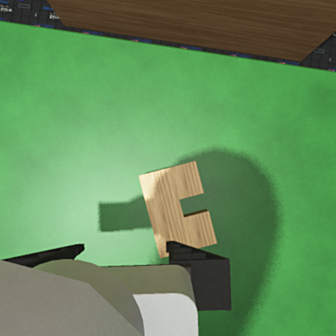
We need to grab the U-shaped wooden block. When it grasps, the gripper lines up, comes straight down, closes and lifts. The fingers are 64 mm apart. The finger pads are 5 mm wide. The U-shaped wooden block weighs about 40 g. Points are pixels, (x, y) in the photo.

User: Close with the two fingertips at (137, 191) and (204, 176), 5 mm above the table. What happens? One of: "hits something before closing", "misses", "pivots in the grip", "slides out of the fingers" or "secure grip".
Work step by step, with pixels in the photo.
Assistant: Way in: clear.
The fingers overlap it by 14 mm from their tips.
Width at the pads: 50 mm
Once gripped, the pads press on it head-on.
Weight: about 40 g
Center of mass: (175, 208), 23 mm horizontally from the middle of where it's gripped
The pads can hold that.
Answer: secure grip
